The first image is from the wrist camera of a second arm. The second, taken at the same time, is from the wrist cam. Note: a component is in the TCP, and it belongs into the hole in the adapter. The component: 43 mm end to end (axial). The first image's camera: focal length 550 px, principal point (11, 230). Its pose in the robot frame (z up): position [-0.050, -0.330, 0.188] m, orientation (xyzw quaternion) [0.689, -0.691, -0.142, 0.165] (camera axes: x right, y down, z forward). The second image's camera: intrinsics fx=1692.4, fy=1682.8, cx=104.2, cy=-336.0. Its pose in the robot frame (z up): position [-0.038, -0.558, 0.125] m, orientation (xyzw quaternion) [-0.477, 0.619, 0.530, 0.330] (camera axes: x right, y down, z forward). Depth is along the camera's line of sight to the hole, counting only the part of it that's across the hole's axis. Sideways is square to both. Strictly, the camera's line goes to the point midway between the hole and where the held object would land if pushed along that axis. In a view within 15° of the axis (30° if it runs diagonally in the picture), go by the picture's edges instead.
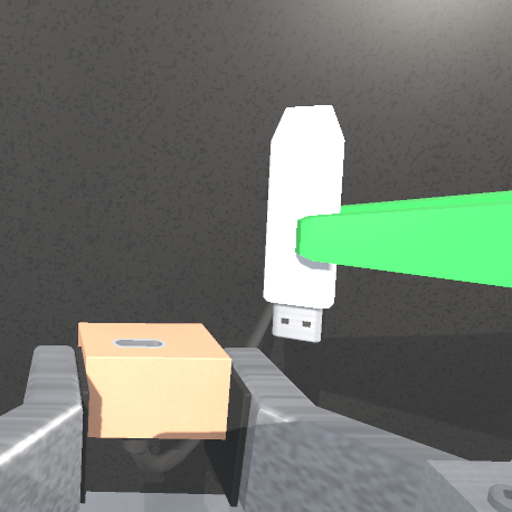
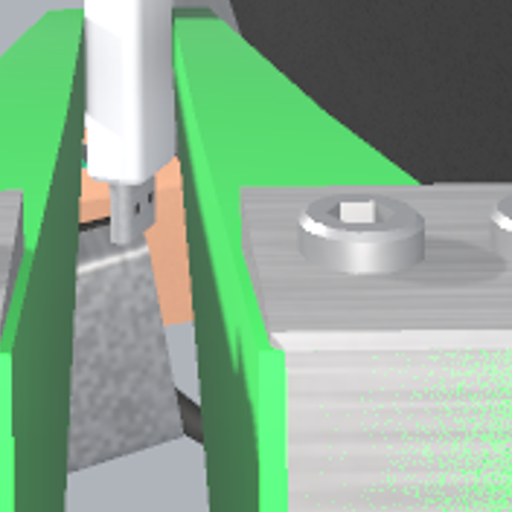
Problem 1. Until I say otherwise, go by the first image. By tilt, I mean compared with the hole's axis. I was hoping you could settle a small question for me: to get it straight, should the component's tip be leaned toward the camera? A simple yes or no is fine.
No
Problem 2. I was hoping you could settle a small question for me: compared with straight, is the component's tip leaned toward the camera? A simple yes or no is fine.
Yes
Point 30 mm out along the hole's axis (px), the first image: (145, 187)
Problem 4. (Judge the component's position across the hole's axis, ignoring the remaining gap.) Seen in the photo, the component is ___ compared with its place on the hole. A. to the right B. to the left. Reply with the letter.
A
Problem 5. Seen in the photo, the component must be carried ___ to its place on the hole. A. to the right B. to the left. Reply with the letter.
B
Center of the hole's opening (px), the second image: (81, 155)
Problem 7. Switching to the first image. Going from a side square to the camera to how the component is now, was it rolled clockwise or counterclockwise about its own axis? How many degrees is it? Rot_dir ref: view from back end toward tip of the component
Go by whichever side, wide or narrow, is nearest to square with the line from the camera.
8° clockwise
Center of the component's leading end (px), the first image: (295, 338)
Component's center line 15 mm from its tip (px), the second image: (131, 92)
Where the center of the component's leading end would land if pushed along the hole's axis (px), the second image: (134, 242)
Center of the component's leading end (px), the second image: (133, 232)
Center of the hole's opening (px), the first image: (138, 343)
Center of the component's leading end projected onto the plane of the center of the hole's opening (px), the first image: (295, 343)
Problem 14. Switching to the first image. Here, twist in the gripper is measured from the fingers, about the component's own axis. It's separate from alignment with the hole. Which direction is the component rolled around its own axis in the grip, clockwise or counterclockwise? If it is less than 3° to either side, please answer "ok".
Clockwise
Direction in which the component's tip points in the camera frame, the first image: [0.00, 0.99, 0.11]
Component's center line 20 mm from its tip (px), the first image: (301, 234)
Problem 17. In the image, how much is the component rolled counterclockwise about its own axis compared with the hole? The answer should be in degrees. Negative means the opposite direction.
-34
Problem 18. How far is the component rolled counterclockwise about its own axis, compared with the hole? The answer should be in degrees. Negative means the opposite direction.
-34
